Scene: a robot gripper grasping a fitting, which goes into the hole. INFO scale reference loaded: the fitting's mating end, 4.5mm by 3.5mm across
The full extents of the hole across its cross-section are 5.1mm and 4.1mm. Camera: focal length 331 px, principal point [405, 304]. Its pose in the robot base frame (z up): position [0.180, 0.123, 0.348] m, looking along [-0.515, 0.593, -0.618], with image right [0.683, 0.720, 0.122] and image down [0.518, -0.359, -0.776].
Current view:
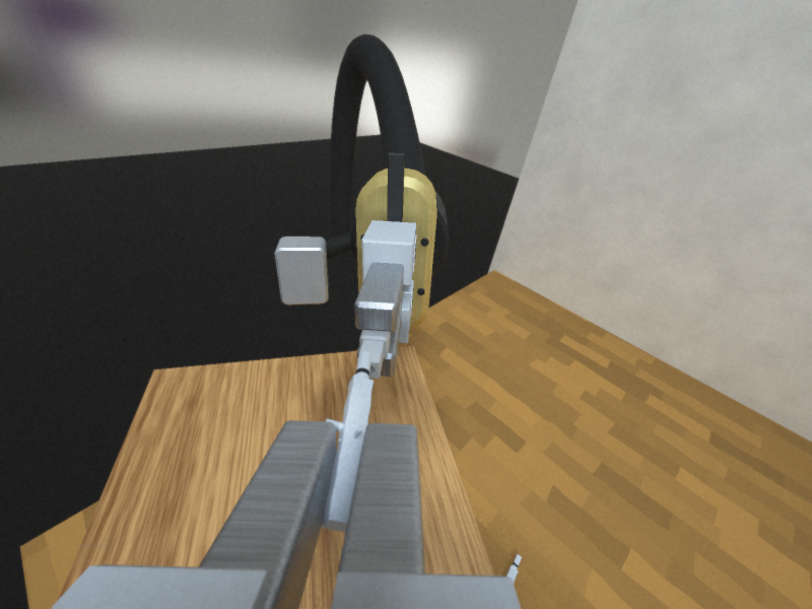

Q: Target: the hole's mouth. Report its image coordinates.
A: [368, 370]

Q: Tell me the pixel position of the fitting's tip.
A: [365, 355]

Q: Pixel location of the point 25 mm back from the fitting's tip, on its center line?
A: [355, 417]

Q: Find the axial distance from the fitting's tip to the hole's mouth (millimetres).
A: 5

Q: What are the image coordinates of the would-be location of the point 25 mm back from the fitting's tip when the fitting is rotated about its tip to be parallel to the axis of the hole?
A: [350, 411]

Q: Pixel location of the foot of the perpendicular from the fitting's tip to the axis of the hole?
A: [366, 378]

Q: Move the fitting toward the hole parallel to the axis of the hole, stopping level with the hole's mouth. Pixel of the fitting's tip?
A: [367, 347]

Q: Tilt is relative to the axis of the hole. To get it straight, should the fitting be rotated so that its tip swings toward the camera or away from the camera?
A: Away from the camera

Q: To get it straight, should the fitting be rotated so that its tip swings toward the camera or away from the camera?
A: Away from the camera

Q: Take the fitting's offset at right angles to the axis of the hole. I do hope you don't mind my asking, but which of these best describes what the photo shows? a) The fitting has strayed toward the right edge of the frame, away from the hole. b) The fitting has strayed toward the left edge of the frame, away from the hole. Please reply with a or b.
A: b

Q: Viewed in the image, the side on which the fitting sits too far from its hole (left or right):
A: Left

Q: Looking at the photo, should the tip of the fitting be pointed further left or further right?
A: It should be pointed further right.

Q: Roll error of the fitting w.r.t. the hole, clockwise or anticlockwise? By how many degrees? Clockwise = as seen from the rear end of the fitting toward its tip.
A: 23° clockwise

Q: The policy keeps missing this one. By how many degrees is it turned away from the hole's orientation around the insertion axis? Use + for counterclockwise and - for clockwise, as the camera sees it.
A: -23°

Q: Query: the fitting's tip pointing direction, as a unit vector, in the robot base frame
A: [-0.71, 0.70, -0.04]

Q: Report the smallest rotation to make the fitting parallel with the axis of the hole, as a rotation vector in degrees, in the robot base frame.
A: [-4, -4, -4]

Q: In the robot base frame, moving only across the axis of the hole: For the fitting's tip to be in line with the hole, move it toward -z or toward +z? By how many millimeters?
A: 11 mm -z

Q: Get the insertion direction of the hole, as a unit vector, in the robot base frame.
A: [-0.66, 0.74, -0.14]

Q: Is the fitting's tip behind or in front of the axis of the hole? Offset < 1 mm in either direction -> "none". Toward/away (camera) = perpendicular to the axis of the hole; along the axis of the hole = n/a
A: In front
